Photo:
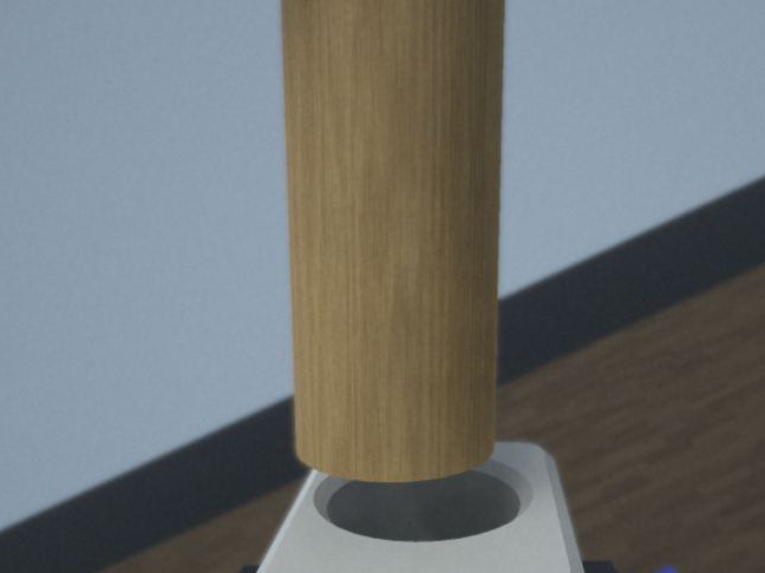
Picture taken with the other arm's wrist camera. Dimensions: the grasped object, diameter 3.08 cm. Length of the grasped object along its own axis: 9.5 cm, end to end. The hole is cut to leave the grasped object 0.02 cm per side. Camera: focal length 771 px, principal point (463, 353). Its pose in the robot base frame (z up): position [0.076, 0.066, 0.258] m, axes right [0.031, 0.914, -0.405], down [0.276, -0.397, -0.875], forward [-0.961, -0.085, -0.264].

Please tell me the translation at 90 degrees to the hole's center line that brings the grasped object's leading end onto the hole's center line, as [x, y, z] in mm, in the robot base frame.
[-1.8, 3.8, -1.8]

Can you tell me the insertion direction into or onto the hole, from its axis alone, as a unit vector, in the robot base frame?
[0.04, -0.40, -0.91]

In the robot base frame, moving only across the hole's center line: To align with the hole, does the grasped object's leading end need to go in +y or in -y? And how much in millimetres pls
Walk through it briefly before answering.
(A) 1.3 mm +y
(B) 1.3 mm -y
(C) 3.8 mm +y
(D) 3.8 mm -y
Move right ≈ 4.3 mm, along [-0.04, 0.91, -0.41]
Move away from the camera ≈ 1.6 mm, along [-1.00, -0.06, -0.02]
y: 4.3 × 0.91 + 1.6 × -0.06 = 3.8 mm
Answer: C

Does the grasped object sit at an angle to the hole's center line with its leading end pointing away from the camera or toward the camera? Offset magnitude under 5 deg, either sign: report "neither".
neither

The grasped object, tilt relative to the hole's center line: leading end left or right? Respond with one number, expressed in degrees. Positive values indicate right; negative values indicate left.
-1
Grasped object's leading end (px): (396, 444)
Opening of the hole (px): (424, 490)
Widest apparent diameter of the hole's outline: 194 px
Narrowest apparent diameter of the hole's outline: 80 px
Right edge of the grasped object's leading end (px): (493, 443)
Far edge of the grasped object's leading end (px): (397, 415)
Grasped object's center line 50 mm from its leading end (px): (394, 112)
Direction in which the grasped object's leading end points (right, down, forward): [-0.01, 0.98, 0.22]
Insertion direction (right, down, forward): [0.00, 0.97, 0.24]
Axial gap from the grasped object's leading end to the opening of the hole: 8.6 mm
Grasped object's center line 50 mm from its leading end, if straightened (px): (387, 111)
